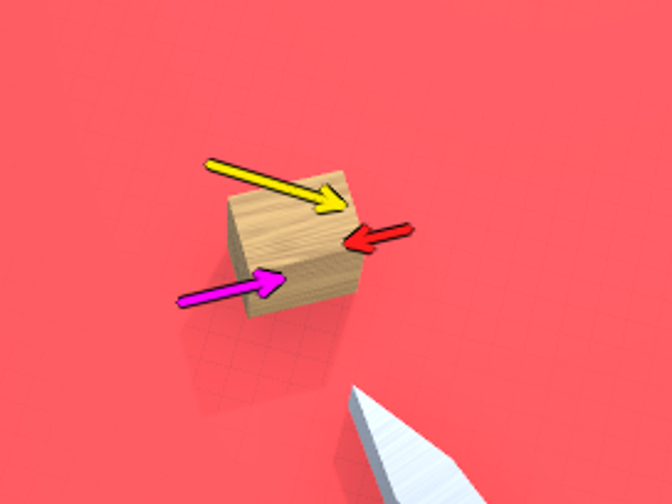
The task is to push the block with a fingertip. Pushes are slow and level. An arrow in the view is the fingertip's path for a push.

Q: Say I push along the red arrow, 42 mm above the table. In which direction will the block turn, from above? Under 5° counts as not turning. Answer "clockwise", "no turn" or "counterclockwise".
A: clockwise

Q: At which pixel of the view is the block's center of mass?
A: (294, 245)

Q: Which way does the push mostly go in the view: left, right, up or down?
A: left
